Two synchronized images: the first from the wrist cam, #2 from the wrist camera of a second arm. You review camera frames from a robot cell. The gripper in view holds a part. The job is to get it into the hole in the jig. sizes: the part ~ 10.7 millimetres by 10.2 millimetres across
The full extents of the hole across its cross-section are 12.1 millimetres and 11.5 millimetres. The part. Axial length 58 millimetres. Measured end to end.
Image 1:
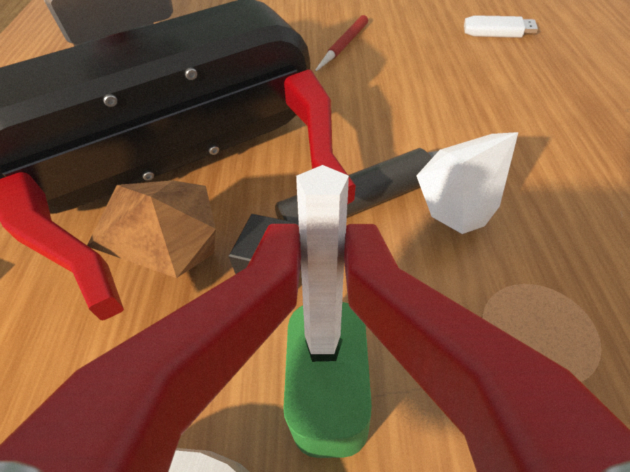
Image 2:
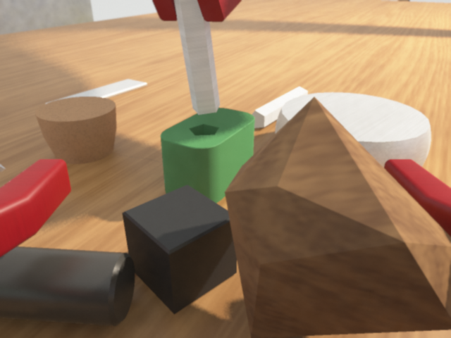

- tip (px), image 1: x=322, y=340
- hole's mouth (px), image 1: x=323, y=345
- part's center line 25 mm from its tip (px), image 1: x=322, y=286
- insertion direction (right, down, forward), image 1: [0.05, 0.62, 0.78]
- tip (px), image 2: x=206, y=108
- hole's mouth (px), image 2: x=204, y=130
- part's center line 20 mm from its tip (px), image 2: x=198, y=56
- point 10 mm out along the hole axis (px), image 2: x=203, y=105
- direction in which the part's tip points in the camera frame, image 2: [0.11, 0.82, 0.56]
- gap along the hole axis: 8 mm
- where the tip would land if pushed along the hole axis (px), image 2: x=207, y=128
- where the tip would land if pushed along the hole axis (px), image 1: x=323, y=351

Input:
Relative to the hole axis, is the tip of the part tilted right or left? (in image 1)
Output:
left

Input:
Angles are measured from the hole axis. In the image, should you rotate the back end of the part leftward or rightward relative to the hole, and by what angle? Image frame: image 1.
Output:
Leftward, 4°

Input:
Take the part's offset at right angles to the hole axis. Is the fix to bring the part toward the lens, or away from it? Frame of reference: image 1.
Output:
Away from the lens, 2 mm.

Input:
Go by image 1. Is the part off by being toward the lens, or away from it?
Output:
Toward the lens, 2 mm.

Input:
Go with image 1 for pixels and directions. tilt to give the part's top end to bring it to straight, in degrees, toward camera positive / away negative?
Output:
+8°

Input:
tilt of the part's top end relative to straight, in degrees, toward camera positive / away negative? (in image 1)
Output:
-8°

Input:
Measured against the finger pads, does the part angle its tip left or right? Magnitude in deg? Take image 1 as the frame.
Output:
0°
